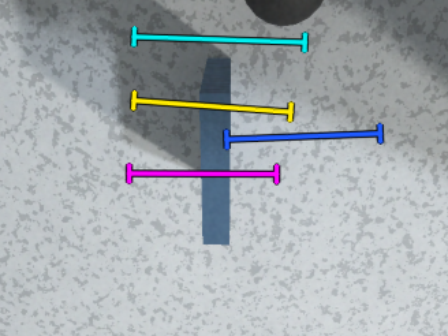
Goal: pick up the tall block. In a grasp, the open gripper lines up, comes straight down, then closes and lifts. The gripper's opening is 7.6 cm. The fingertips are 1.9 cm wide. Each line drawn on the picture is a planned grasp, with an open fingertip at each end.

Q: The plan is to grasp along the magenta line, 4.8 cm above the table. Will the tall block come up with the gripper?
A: Yes.
